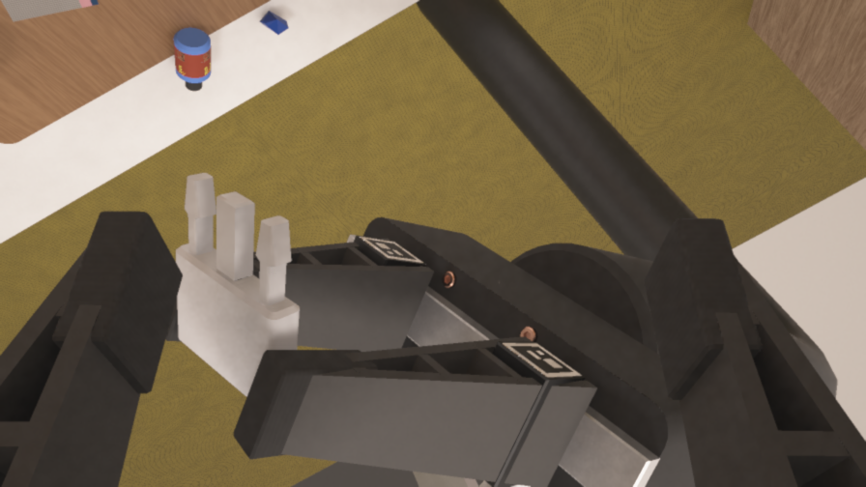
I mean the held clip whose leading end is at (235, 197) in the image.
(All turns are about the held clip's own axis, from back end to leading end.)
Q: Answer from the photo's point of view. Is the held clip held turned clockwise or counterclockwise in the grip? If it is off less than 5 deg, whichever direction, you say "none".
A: Counterclockwise
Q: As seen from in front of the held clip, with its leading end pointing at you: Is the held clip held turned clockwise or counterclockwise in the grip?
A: Counterclockwise
